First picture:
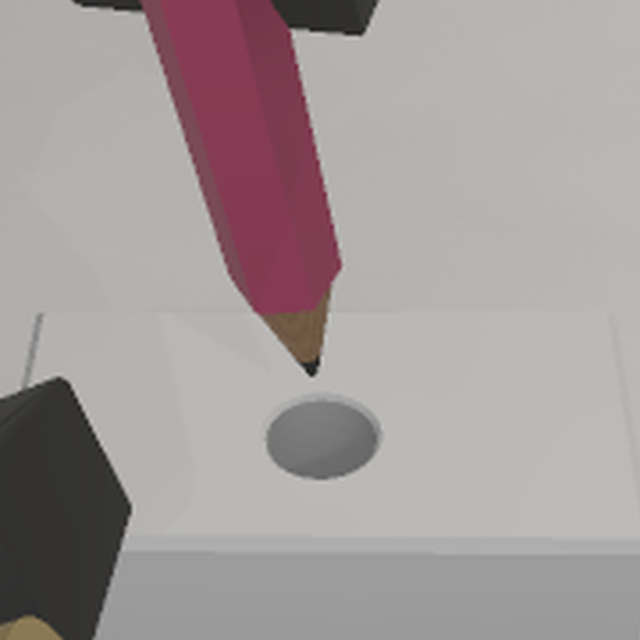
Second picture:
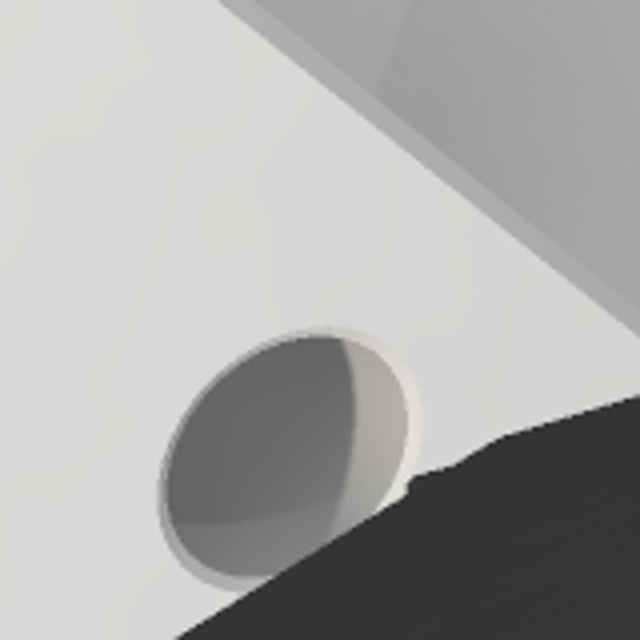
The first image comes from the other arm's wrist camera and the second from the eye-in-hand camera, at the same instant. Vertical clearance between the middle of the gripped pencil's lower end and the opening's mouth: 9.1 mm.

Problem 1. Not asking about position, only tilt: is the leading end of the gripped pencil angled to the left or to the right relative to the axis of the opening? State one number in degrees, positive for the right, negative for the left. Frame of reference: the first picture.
7
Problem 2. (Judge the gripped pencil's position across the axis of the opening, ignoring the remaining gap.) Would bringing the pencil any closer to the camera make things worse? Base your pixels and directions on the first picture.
Yes
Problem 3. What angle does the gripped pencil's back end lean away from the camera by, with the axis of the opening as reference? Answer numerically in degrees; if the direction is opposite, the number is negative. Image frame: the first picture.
-15
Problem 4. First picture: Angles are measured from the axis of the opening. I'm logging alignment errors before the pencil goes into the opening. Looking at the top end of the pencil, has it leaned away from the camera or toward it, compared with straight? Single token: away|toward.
toward
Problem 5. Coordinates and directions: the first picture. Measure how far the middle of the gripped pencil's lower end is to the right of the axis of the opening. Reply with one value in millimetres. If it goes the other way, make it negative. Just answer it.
-0.6
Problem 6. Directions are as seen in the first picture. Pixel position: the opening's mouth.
(320, 435)
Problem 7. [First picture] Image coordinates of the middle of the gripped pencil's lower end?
(312, 371)
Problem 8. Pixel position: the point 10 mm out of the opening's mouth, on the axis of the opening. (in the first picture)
(319, 350)
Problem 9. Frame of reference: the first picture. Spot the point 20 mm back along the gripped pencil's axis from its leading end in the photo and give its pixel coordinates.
(273, 228)
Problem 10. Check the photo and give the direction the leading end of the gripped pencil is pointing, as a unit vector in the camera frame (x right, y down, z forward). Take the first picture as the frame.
[0.17, 0.51, 0.84]
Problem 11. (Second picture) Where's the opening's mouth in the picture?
(295, 458)
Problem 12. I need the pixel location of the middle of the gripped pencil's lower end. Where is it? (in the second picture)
(414, 487)
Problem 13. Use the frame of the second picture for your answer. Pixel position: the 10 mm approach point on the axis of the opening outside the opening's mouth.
(385, 525)
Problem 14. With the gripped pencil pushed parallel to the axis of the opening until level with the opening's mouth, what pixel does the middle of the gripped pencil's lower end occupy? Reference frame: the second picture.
(332, 430)
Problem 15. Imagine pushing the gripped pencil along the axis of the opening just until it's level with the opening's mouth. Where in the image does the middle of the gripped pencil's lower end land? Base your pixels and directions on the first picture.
(314, 448)
